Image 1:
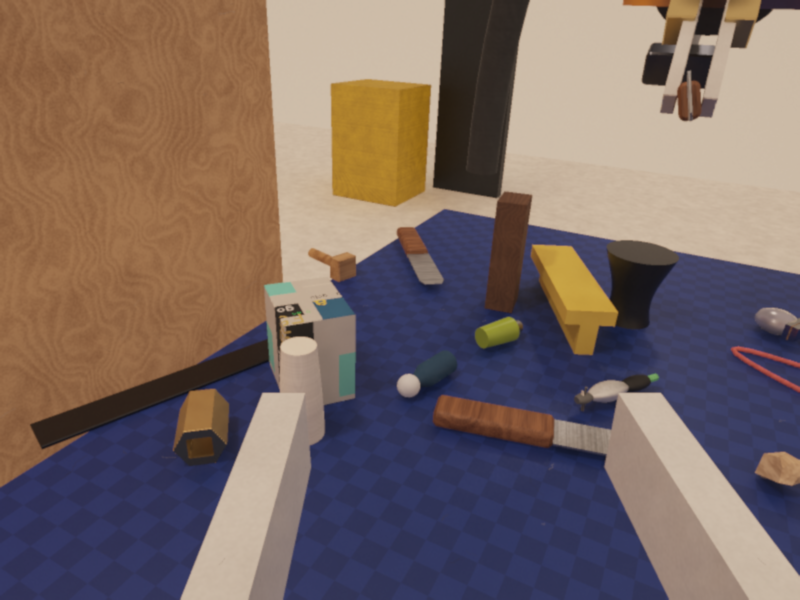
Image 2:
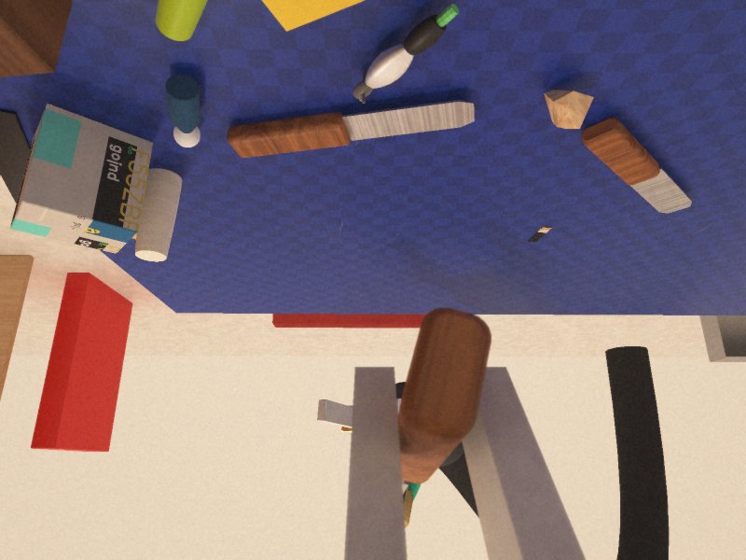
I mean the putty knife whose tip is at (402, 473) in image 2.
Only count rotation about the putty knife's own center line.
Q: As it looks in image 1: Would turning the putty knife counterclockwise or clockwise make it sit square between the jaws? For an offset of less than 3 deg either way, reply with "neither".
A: clockwise
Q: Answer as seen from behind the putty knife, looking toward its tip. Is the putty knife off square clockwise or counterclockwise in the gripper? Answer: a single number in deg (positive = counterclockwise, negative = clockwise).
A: -16
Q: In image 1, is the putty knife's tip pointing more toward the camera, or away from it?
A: toward
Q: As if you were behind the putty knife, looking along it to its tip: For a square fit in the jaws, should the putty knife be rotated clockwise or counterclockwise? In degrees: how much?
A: 16 deg counterclockwise
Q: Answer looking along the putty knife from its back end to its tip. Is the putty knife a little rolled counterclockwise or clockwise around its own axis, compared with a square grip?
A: clockwise
